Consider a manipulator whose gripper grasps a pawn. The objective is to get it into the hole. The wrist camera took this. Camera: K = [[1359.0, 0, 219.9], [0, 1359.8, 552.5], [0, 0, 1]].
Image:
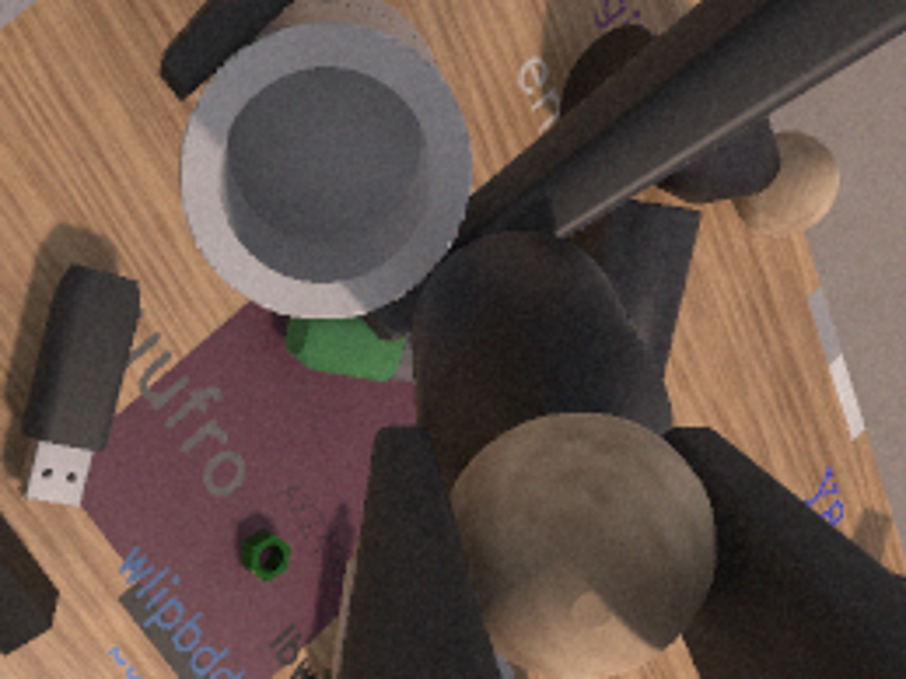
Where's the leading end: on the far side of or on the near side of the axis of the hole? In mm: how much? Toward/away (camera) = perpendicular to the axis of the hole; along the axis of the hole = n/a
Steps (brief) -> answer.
Leading end at (513, 330), hole at (324, 178)
Gap along the axis ≈ 3.6 mm
Pushed straight in, it lands at (510, 322)
Its miss has a component of 187.6 px to the far side
Scale that way ≈ 7.27 px/mm
Offset = 187.6 / 7.27 = 25.8 mm
Answer: far side, 25.8 mm
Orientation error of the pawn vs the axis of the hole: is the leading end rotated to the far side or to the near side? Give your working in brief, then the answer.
Leading end at (513, 330)
50 mm back along its center line: (556, 479)
If it were straight, that would be at (574, 487)
The difference has a component of 12.0 px to the near side
At about 8.76 px/mm, that's 12.0 / 8.76 = 1.4 mm
Its tail end leans asin(1.4 / 50) = 2° that way, so its leading end points to the far side
Answer: far side
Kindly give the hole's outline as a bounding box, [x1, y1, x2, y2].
[218, 67, 431, 282]
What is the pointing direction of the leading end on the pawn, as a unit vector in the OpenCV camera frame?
[0.10, -0.45, 0.89]
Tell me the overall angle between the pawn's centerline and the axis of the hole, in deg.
2°
